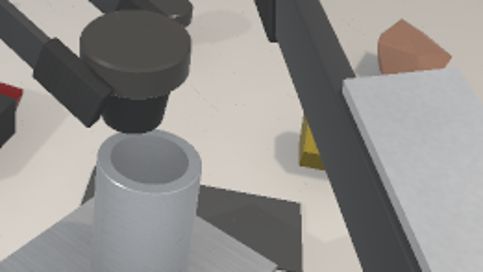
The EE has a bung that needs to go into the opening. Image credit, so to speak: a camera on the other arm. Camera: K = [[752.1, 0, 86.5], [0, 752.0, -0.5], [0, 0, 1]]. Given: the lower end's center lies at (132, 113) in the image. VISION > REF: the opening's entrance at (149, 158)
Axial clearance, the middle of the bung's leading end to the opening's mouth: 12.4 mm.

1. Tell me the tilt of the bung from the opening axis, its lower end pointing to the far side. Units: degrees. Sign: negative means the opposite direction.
+5

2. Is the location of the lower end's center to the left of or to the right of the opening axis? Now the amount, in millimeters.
Left, 7.7 mm

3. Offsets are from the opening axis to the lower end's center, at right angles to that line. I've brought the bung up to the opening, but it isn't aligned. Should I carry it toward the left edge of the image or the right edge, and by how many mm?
The right edge, 7.7 mm

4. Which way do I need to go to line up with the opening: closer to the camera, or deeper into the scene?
Closer to the camera.

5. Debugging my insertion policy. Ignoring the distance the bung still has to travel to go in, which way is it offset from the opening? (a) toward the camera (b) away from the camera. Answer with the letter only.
b

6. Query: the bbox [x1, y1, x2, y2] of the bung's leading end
[101, 95, 163, 134]

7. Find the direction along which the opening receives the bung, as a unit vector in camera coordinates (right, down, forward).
[-0.04, 0.90, 0.44]

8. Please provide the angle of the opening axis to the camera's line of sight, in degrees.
52°

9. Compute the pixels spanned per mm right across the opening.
2.7

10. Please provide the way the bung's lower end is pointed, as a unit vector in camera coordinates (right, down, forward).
[0.00, 0.86, 0.51]

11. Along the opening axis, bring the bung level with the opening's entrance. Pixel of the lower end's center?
(130, 141)

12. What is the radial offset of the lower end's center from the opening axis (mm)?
12.0 mm
